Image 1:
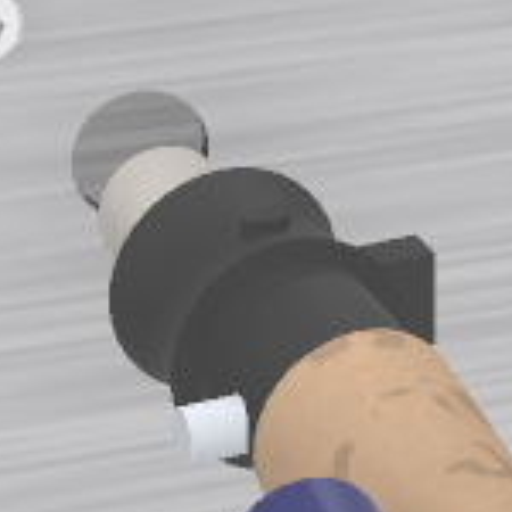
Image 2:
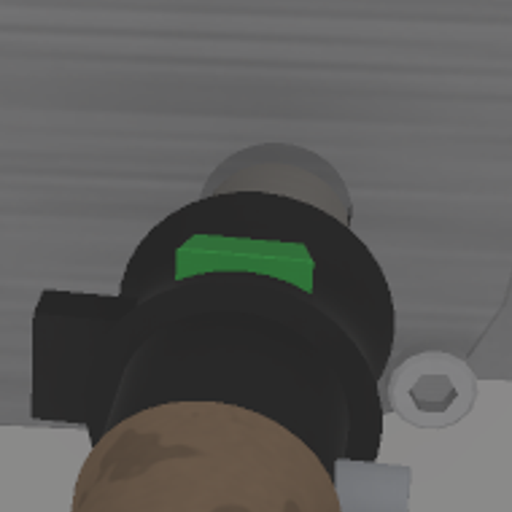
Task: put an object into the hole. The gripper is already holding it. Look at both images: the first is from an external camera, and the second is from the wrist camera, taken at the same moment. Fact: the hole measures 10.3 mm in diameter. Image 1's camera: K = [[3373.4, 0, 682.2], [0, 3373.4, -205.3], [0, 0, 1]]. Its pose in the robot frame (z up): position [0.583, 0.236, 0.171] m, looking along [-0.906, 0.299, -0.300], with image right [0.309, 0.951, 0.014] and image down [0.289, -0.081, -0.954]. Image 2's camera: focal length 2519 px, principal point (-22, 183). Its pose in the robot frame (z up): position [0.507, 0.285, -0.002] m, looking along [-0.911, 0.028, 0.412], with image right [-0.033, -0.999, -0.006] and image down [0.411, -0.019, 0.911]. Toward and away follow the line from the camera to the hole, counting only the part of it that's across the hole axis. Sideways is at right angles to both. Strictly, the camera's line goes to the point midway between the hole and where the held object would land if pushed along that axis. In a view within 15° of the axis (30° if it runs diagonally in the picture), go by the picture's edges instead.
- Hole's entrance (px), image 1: (140, 155)
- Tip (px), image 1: (159, 205)
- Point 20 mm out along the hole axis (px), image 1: (204, 266)
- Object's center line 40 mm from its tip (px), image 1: (374, 450)
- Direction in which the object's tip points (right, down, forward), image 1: [-0.47, -0.28, 0.84]
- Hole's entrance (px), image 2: (274, 212)
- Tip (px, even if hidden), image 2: (276, 228)
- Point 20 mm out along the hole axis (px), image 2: (279, 352)
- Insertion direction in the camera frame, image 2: [0.09, -0.41, 0.91]
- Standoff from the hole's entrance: 5.7 mm
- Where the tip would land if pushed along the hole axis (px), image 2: (274, 191)
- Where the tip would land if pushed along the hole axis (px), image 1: (141, 174)
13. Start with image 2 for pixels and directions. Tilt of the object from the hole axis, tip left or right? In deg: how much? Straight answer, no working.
Right, 6°
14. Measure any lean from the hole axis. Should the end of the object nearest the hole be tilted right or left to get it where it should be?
left
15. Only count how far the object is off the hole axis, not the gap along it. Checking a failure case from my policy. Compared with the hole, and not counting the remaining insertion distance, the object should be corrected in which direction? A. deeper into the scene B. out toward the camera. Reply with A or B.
A
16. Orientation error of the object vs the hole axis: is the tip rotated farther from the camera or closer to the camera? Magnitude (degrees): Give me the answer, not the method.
Farther, 1°
